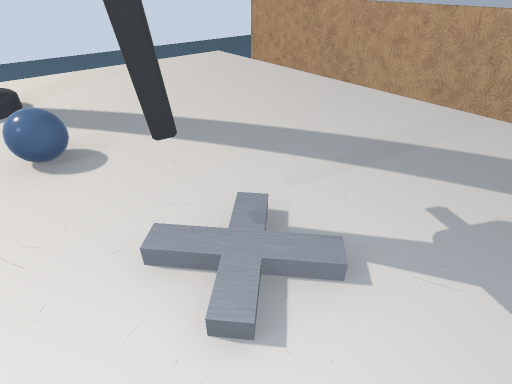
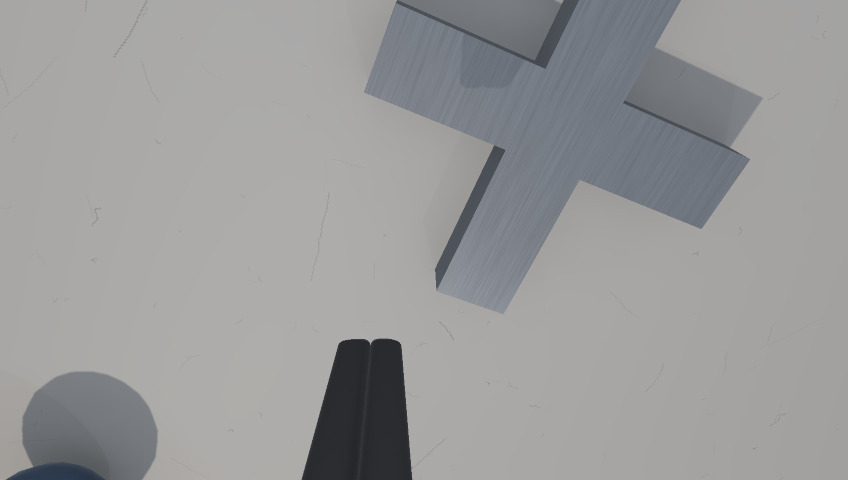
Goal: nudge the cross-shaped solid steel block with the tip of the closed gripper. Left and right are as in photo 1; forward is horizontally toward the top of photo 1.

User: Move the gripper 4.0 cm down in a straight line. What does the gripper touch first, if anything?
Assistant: Nothing
